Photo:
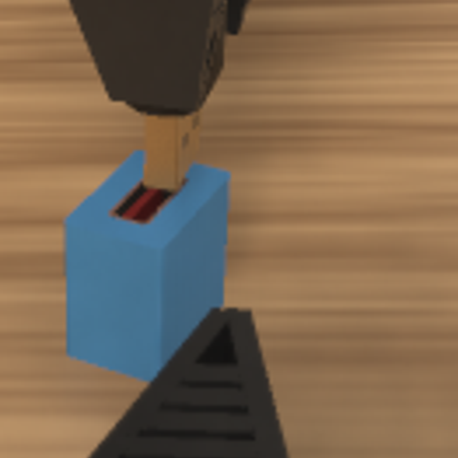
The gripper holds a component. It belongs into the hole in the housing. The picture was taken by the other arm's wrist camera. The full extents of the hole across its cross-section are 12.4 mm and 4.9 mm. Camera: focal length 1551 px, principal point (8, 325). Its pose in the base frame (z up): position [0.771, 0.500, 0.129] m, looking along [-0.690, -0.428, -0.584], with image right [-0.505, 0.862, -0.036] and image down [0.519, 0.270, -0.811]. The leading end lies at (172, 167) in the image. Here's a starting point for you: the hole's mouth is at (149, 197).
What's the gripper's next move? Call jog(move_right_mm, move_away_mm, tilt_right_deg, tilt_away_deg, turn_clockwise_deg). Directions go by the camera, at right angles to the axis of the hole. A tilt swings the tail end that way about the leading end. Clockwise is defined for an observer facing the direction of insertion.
jog(-3.0, -0.1, 0, 0, 11)
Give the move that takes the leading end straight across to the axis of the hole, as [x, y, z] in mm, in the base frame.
[1.3, -2.6, 0.0]
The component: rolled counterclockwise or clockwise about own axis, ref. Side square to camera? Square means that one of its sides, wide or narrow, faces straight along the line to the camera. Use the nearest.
clockwise
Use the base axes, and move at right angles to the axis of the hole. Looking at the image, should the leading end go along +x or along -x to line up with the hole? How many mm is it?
+x, 1 mm
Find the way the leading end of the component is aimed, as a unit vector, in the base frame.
[0.00, 0.00, -1.00]
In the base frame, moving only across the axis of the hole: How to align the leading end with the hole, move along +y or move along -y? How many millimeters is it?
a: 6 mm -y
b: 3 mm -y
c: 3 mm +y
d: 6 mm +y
b
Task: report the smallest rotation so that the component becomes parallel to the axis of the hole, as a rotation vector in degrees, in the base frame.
[0, 0, 0]
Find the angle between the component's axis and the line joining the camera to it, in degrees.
60 degrees
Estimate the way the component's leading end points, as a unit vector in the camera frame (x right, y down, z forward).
[0.04, 0.81, 0.58]
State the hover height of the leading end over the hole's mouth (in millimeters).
4 mm
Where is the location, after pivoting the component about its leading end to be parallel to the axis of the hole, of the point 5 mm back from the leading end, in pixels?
(173, 134)
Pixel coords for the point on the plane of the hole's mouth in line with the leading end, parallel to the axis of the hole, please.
(171, 197)
